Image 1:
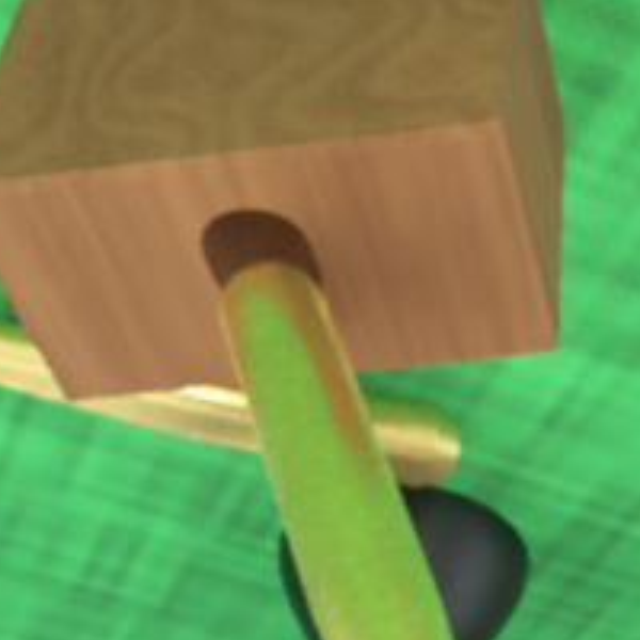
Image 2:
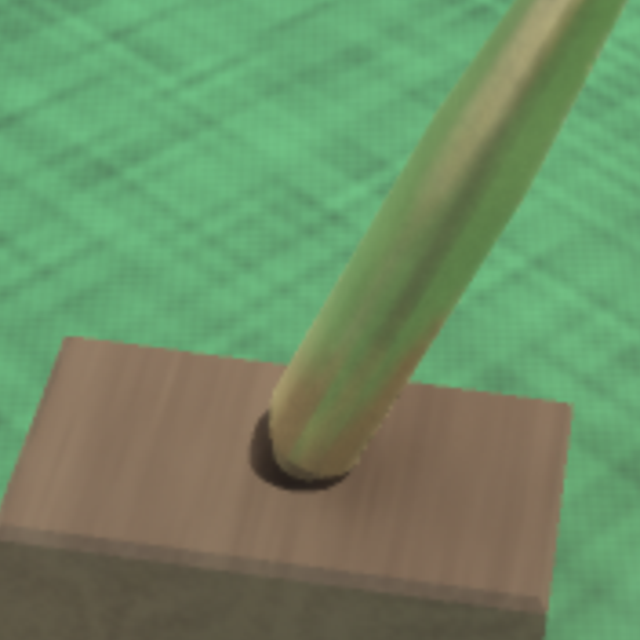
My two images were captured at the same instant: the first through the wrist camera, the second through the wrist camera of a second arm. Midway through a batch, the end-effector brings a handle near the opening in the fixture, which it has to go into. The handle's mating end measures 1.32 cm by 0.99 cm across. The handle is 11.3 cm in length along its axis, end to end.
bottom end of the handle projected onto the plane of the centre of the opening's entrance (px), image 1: (267, 278)
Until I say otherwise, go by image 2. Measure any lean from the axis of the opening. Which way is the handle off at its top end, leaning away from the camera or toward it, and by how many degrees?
Toward the camera, 4.2°
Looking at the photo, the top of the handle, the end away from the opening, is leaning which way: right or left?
right
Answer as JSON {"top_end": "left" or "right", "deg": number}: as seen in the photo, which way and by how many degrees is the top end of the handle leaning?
{"top_end": "right", "deg": 20.9}
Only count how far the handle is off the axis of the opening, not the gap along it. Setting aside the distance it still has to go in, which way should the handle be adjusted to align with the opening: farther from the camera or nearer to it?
Farther
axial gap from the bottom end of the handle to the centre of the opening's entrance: 1.3 mm
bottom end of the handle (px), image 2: (300, 450)
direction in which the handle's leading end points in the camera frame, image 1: [-0.35, -0.65, 0.67]
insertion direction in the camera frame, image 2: [-0.09, 0.74, 0.67]
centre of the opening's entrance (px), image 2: (304, 444)
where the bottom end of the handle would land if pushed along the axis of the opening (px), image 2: (299, 460)
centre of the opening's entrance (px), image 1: (261, 261)
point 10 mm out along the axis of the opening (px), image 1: (246, 332)
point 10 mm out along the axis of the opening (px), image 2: (308, 371)
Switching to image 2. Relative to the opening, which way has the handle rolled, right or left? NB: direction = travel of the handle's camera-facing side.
right
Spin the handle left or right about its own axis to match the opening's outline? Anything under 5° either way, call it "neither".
left
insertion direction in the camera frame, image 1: [0.01, -0.73, 0.69]
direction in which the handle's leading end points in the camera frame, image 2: [-0.44, 0.63, 0.64]
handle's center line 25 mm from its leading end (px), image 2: (399, 288)
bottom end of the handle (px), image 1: (265, 287)
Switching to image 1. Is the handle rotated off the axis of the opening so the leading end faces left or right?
left
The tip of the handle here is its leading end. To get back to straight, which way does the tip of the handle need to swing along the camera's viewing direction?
Toward the camera
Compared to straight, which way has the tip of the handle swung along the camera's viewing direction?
Away from the camera
